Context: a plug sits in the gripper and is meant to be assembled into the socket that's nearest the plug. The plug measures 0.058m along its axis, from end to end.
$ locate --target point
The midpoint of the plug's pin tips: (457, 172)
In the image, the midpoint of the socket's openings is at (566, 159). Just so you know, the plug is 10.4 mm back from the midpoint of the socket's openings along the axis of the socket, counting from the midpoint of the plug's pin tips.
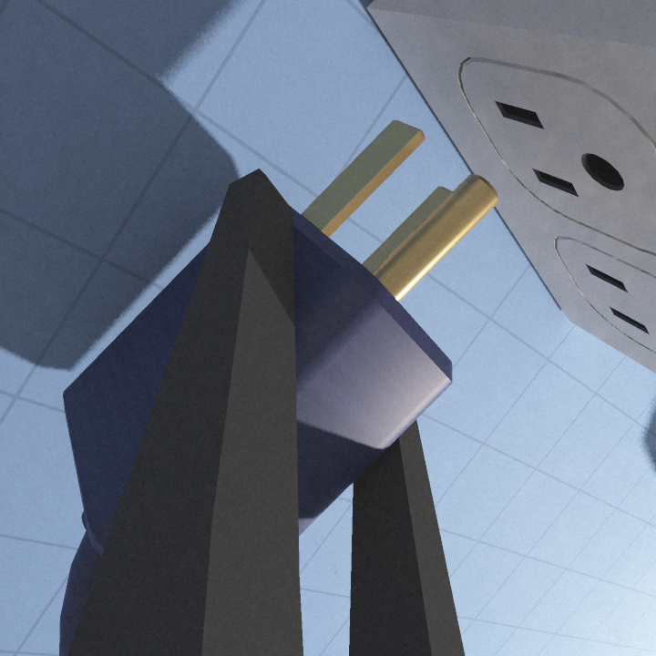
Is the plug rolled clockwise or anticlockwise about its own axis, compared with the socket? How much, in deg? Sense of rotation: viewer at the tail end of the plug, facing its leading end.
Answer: 0°

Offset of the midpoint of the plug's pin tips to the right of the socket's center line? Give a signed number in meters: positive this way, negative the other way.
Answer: -0.0087

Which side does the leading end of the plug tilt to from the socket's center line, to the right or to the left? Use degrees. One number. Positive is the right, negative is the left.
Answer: 1
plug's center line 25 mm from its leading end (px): (317, 314)
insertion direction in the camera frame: [0.69, -0.72, -0.03]
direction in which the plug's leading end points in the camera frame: [0.70, -0.71, -0.03]
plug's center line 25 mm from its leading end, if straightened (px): (320, 317)
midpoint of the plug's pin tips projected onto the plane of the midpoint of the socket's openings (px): (514, 112)
